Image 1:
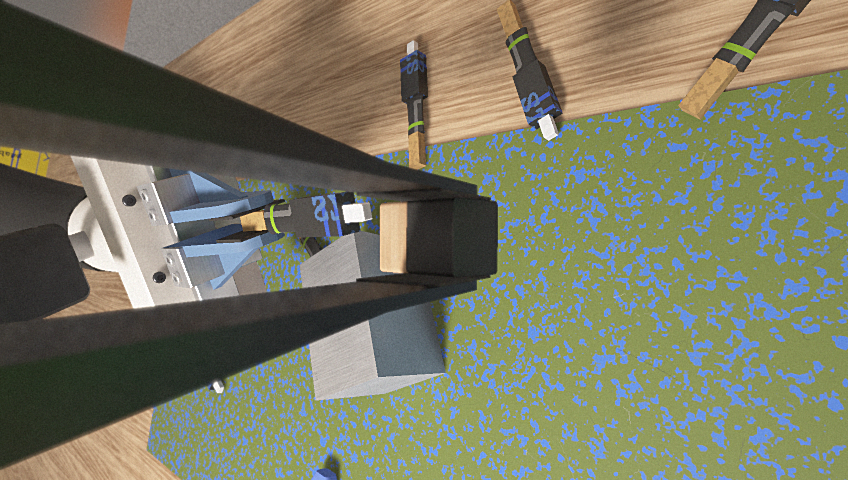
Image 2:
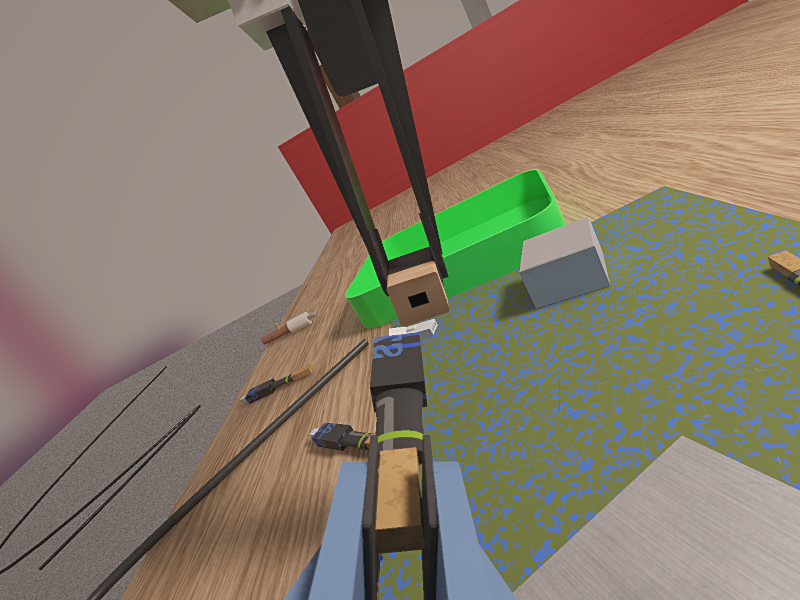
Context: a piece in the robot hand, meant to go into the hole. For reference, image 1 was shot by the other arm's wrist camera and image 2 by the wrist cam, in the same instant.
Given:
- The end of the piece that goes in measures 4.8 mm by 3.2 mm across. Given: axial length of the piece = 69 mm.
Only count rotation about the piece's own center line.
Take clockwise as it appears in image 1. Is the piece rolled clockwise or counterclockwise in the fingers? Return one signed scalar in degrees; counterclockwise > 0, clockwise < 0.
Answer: -7

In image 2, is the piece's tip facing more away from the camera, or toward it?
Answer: away
